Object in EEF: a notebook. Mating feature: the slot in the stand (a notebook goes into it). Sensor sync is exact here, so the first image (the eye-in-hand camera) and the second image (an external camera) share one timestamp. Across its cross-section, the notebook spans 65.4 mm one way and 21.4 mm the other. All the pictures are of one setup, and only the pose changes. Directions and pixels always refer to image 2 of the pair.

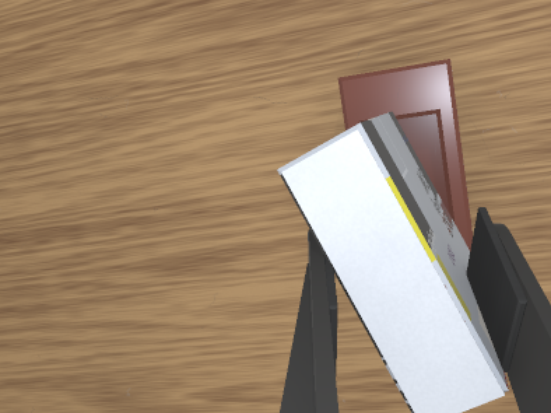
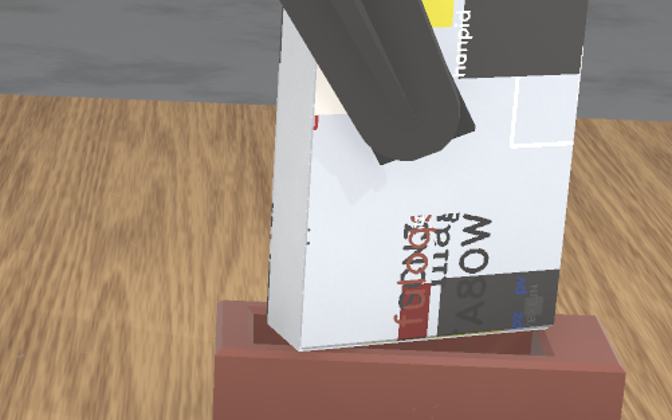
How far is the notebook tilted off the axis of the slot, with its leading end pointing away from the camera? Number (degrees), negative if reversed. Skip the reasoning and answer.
+1

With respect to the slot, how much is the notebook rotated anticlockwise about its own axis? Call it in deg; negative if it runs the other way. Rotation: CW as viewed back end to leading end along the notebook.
+21

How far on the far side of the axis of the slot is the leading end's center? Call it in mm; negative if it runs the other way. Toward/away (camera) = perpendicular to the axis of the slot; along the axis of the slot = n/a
0

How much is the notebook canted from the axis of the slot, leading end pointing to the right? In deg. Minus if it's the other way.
0

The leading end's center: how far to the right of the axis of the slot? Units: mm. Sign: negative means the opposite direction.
+3

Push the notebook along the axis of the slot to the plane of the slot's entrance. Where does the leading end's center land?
x=410, y=331

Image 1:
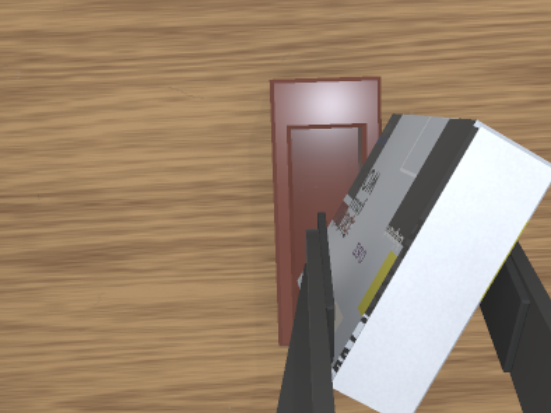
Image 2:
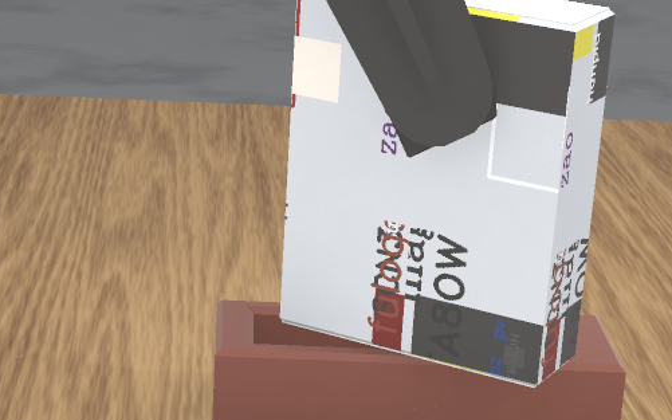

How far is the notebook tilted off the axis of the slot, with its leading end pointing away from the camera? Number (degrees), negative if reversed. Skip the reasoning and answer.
+3

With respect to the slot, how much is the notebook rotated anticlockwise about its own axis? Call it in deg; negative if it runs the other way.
-31

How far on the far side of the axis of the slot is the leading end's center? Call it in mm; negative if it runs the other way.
-14

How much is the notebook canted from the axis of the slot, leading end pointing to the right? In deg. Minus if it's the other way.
0

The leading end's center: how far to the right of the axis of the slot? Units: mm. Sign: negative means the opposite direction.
+7

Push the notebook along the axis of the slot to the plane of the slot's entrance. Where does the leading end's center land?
x=424, y=351

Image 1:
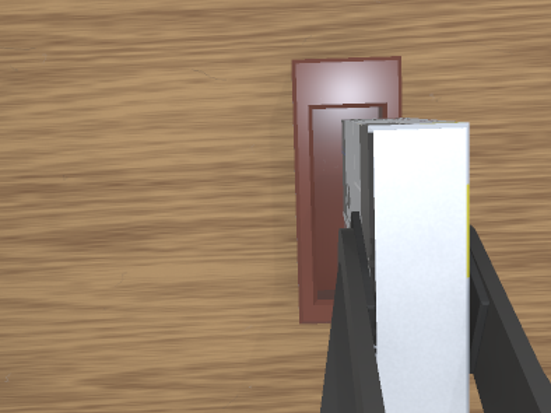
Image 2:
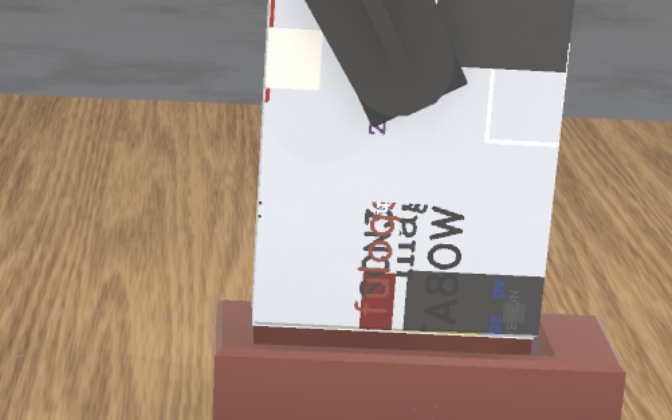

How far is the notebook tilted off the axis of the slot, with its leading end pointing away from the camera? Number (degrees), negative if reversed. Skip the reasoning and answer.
0

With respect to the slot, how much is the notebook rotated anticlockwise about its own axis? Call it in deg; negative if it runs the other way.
0

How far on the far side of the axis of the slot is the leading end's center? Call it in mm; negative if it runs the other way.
-8

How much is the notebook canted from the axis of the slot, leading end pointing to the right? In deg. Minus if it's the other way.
0

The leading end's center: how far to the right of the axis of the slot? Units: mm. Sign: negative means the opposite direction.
-1

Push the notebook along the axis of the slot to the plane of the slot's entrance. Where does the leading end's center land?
x=390, y=341

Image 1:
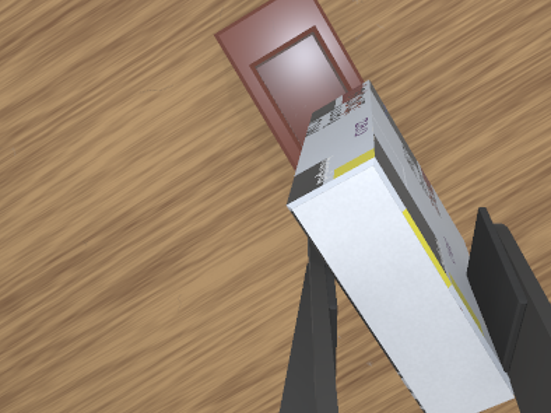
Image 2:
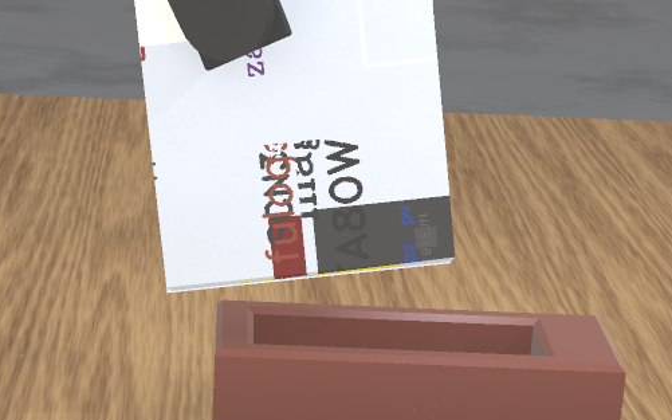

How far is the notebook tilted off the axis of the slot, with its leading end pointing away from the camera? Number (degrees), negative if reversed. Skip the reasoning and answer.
-12

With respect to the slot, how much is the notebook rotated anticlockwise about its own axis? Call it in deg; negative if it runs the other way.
+1

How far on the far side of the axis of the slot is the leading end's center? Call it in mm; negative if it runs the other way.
-10

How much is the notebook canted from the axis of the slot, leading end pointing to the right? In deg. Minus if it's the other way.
+9

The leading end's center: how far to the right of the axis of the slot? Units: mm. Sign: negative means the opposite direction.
-21

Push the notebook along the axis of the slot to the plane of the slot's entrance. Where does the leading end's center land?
x=305, y=338

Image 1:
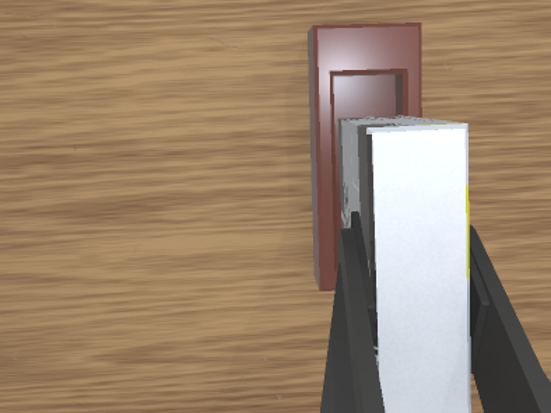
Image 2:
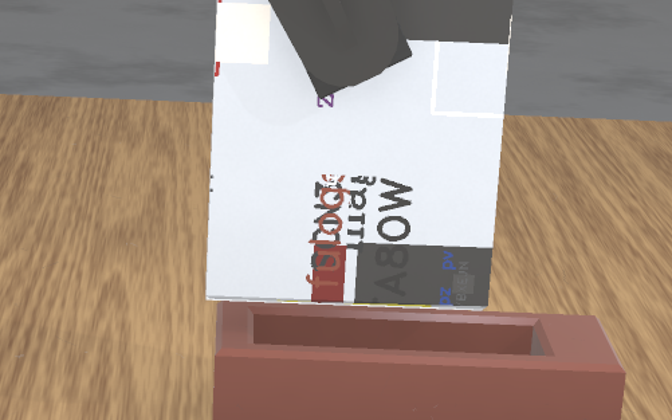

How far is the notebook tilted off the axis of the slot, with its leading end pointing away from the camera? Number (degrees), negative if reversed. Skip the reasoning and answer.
-3

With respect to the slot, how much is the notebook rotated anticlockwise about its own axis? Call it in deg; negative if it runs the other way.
+1

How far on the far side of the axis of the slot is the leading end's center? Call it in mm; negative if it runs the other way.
0

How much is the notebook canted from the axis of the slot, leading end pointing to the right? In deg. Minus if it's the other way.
0

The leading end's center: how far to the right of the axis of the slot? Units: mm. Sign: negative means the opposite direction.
-13

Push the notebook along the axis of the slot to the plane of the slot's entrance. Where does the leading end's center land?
x=342, y=326

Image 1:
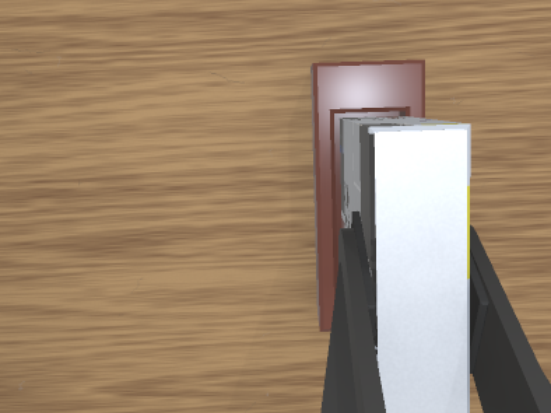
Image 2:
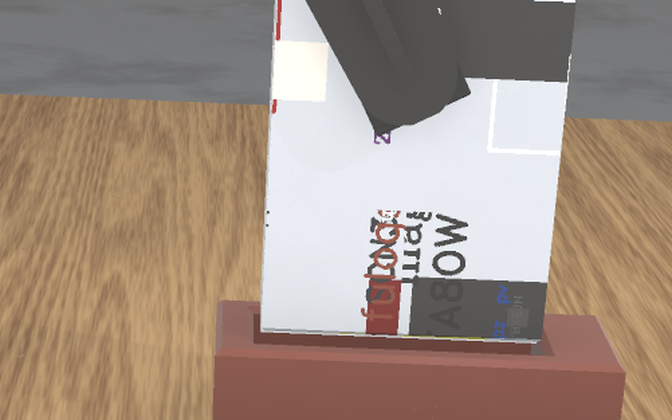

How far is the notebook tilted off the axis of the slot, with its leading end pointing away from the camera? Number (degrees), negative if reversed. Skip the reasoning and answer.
0

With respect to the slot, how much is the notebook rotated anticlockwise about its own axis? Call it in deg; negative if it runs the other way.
0

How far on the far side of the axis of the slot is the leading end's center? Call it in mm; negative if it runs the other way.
0

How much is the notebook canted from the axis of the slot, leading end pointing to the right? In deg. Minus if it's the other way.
0

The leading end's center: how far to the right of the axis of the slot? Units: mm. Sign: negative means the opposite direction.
0

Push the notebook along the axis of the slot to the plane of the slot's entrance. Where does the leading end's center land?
x=397, y=330
